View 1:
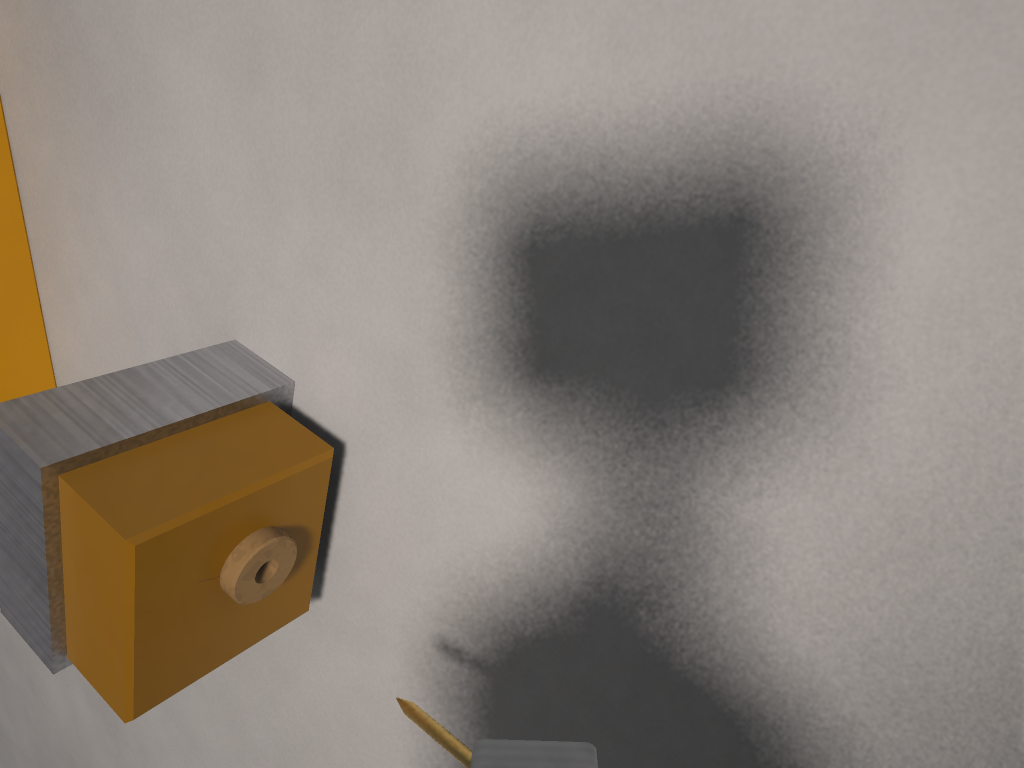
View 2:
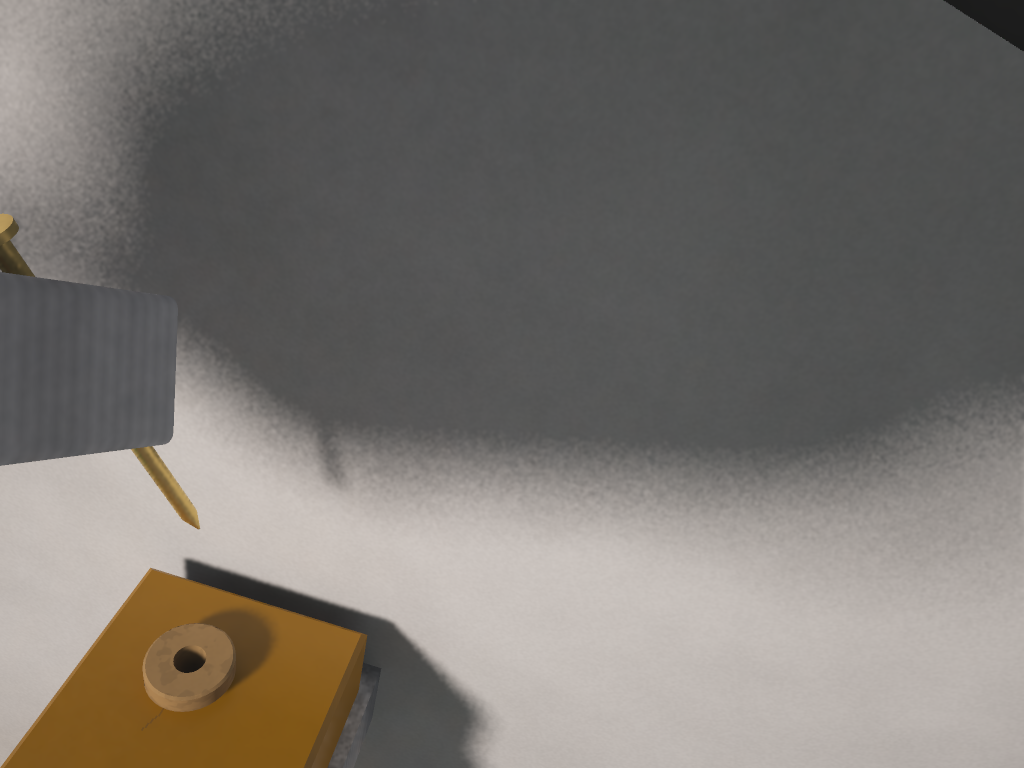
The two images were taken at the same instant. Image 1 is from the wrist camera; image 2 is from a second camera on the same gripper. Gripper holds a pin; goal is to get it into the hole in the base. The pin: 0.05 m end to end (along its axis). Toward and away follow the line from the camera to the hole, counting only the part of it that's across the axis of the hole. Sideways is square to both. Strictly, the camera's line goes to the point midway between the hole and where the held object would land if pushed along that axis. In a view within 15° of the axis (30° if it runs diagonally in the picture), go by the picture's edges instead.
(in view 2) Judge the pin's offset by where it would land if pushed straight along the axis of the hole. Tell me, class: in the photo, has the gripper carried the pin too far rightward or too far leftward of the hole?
It has carried it too far rightward.
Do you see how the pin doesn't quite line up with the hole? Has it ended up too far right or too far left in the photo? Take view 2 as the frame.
It's ended up too far right.
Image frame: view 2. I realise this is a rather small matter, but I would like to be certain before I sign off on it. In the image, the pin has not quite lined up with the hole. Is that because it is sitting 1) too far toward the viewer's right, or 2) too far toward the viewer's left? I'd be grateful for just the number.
1
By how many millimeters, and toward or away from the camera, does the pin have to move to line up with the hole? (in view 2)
1.3 mm away from the camera.
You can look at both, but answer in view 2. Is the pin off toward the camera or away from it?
toward
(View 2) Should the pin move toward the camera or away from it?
away
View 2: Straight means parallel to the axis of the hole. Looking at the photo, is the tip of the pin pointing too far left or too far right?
It's pointing too far right.
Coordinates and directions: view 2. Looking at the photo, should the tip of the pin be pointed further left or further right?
It should be pointed further left.
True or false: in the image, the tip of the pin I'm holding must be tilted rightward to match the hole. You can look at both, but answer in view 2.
False
